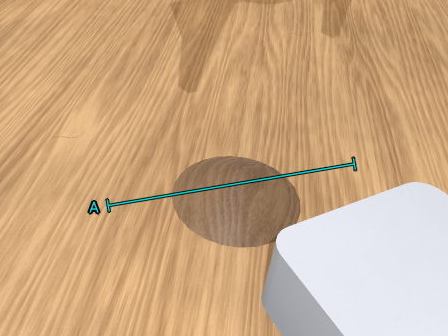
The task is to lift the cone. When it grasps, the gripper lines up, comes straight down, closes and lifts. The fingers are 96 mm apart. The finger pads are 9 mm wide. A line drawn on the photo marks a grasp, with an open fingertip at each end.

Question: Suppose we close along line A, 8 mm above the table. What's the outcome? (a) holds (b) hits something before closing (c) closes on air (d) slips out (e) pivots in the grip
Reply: d
